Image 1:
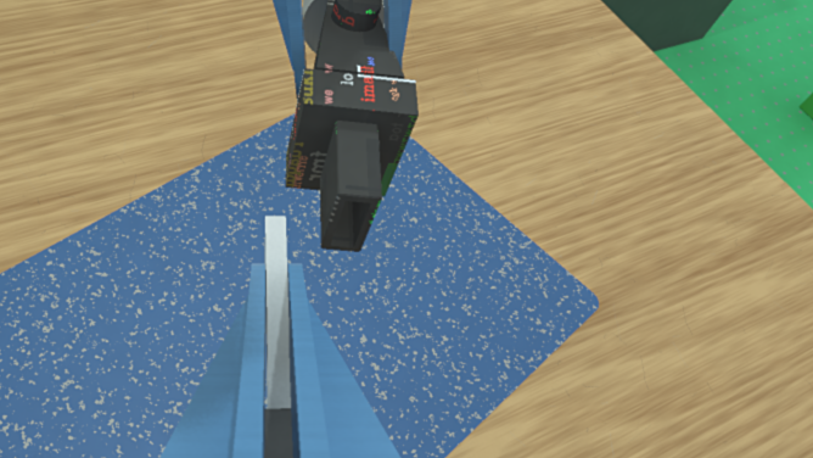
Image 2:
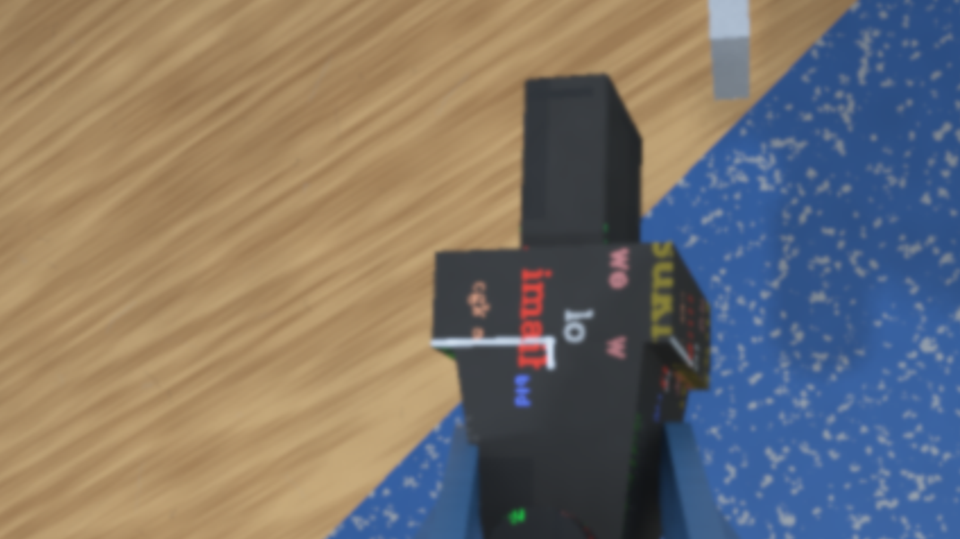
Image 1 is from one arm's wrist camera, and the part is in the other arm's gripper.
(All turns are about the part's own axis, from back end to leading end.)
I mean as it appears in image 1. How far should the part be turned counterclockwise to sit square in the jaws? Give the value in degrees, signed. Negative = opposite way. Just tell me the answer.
13
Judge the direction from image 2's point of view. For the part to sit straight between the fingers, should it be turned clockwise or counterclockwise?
Clockwise
